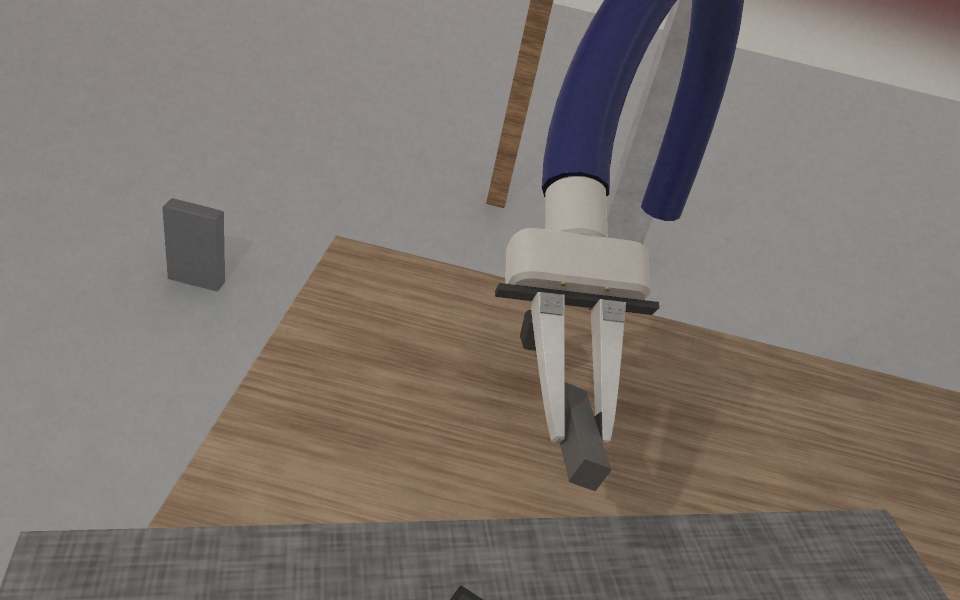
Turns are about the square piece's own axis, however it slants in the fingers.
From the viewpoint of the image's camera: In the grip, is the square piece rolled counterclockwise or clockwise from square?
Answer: clockwise
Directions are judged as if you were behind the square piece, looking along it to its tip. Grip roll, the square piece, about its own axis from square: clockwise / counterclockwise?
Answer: counterclockwise
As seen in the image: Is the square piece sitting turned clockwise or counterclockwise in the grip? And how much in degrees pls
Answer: clockwise, 17 deg
